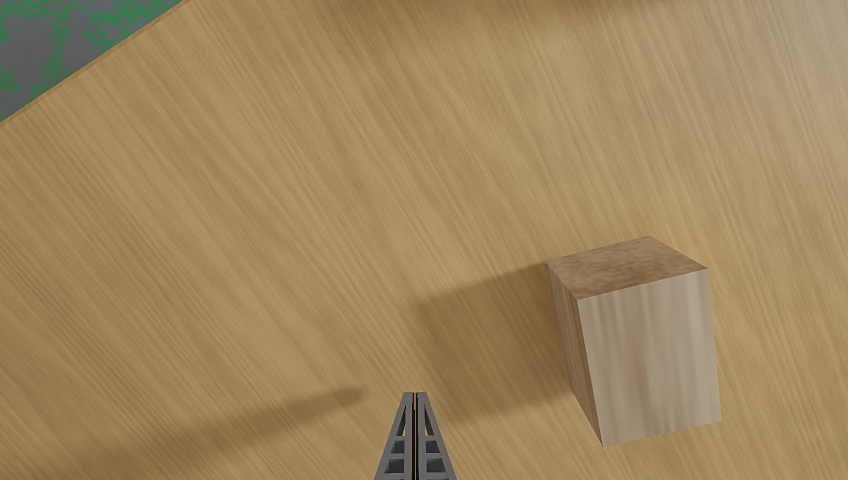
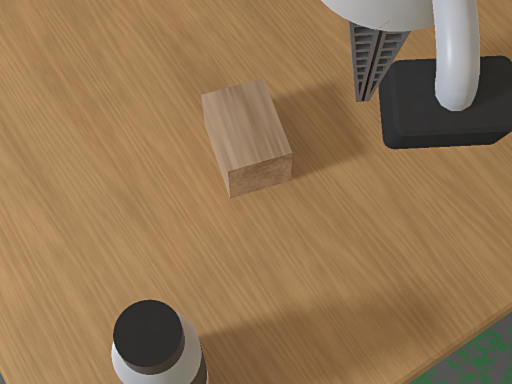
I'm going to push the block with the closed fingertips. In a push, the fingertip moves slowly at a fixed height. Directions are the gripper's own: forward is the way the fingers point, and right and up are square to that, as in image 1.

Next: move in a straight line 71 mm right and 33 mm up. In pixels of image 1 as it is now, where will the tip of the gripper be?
[634, 308]

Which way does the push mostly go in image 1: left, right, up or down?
right

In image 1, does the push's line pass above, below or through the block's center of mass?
Above it

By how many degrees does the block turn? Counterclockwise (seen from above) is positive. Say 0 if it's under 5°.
-30
